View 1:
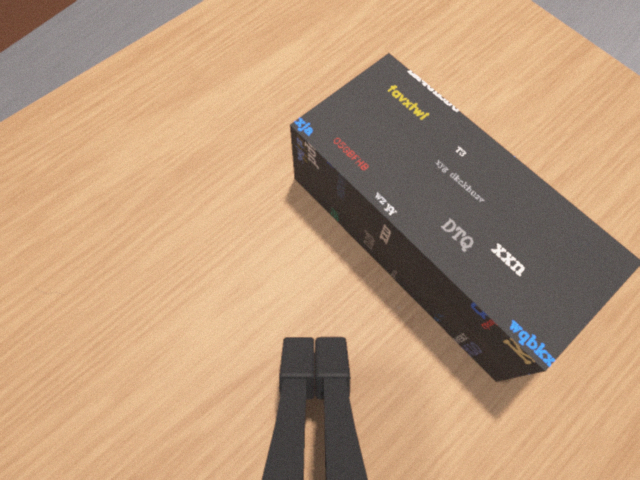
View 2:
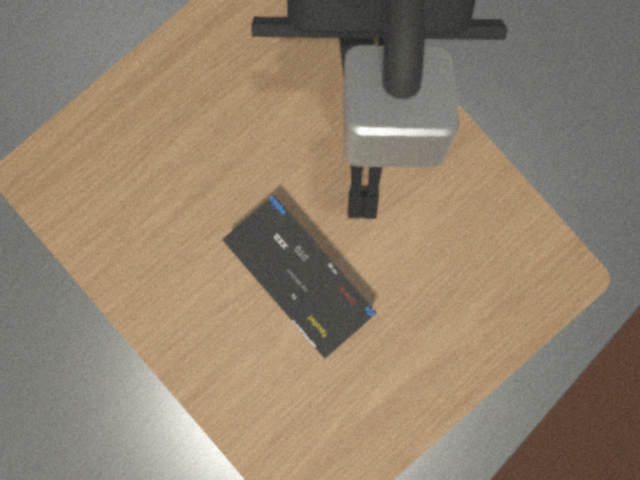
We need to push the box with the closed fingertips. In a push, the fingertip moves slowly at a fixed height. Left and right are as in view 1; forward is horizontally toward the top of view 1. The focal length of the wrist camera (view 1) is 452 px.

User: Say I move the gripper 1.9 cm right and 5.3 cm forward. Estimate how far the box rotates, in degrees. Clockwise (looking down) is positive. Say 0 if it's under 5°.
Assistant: 25

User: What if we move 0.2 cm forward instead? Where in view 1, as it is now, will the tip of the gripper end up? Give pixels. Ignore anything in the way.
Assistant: (314, 341)

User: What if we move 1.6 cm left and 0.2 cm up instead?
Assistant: (261, 346)
